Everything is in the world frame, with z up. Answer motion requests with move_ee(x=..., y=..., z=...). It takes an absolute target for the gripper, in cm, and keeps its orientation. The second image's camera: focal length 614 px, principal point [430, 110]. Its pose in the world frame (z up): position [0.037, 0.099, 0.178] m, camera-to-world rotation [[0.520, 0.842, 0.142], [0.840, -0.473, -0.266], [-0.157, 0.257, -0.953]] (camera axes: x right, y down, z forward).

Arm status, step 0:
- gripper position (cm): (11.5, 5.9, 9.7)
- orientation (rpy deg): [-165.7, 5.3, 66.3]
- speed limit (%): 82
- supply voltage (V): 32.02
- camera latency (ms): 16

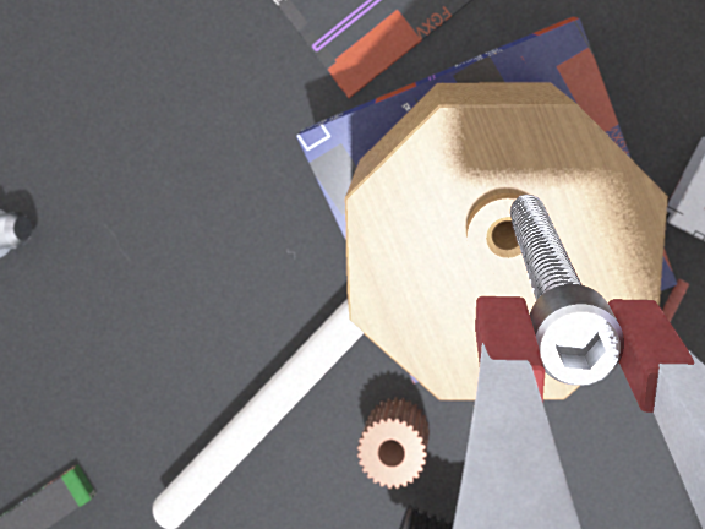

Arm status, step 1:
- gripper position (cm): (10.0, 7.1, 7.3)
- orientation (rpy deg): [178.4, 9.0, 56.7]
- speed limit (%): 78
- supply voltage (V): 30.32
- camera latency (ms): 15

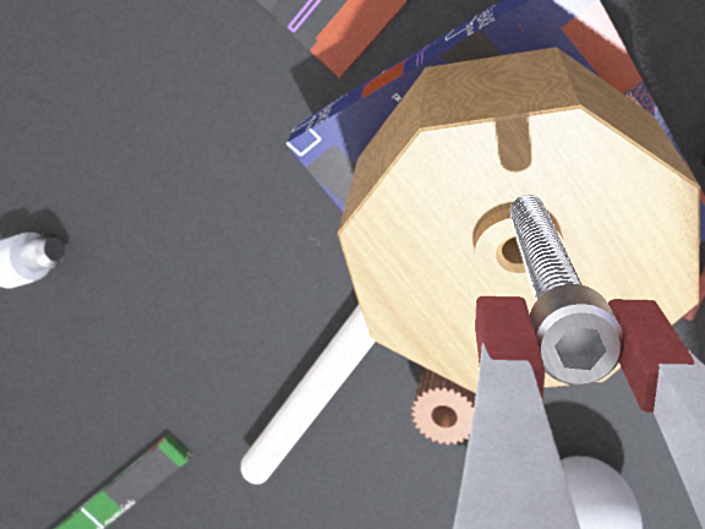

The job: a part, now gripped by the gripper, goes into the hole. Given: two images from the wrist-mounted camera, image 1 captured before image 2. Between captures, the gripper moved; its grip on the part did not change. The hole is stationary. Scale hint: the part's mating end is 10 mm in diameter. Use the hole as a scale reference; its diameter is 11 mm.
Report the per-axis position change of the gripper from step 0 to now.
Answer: (-1.5, 1.2, -2.4)
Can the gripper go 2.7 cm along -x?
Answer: move_ee(x=7.3, y=7.1, z=7.3)
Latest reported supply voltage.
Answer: 30.32 V
